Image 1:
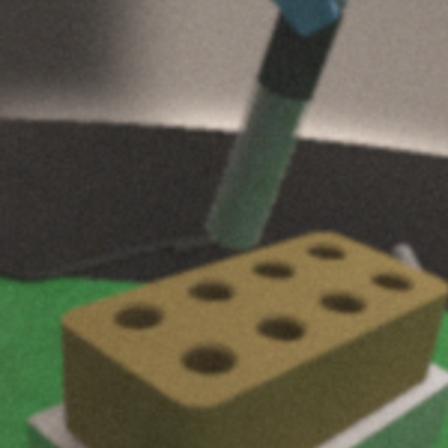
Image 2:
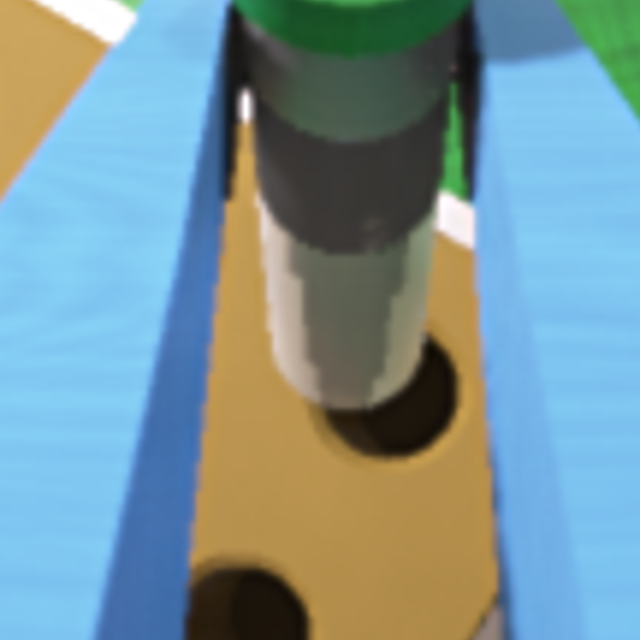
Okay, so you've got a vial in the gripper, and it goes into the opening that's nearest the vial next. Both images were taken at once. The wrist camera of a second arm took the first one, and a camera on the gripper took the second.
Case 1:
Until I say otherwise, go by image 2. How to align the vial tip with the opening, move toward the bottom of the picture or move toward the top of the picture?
down
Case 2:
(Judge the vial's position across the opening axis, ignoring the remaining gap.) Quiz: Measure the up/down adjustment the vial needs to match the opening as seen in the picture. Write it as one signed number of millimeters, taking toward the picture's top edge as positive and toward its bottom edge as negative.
-4.0 mm
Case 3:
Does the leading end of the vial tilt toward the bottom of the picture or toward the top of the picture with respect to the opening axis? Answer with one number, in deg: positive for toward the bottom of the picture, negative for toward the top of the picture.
14
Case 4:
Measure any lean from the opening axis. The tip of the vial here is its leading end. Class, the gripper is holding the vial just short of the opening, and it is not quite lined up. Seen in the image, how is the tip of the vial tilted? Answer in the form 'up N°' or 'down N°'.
down 14°
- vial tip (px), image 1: [231, 235]
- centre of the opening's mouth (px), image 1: [207, 357]
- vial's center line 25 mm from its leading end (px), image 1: [256, 165]
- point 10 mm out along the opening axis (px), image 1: [209, 331]
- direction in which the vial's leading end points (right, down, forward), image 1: [-0.25, 0.69, 0.67]
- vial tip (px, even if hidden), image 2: [347, 340]
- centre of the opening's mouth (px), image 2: [388, 390]
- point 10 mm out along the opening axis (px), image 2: [380, 388]
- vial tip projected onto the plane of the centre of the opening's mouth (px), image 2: [388, 359]
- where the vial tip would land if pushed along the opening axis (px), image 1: [218, 360]
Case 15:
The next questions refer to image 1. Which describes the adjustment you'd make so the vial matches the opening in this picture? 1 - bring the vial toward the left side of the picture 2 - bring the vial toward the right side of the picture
1
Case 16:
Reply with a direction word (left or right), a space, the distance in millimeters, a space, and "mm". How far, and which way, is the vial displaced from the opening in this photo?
right 3.9 mm
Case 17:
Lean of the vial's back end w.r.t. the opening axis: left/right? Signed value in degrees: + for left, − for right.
-12
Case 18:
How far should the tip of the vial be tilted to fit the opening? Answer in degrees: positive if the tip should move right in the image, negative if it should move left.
+12°
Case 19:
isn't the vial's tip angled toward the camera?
no
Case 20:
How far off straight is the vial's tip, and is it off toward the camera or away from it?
10°, away from the camera
